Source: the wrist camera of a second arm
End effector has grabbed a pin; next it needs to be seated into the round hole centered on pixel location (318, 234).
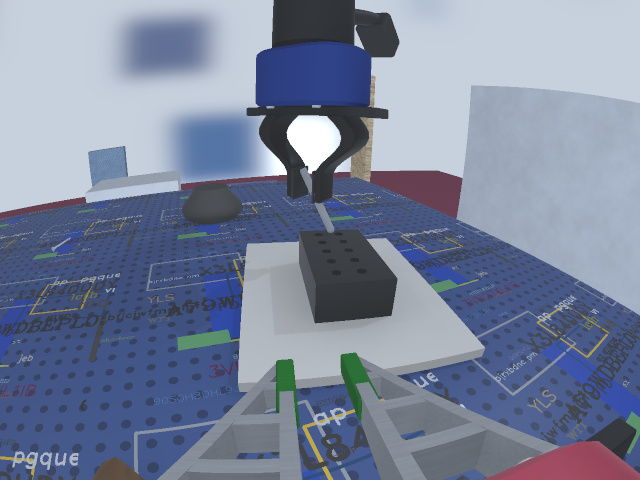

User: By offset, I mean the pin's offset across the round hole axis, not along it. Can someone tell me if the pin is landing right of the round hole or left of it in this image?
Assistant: It's landing right of it.

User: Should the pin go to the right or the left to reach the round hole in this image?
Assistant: The left

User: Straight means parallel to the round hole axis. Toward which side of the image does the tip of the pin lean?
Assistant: Right

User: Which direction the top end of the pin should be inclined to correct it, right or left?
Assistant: It should be inclined to the right.

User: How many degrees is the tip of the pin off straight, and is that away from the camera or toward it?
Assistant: 19°, toward the camera

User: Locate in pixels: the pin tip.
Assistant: (332, 232)

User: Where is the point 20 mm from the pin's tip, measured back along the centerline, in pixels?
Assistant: (319, 205)

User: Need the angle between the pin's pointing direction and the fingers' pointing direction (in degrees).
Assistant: 32 degrees

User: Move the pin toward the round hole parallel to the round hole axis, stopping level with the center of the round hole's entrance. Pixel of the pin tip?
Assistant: (332, 234)

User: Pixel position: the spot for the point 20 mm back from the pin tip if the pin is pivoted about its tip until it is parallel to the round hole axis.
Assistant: (333, 204)
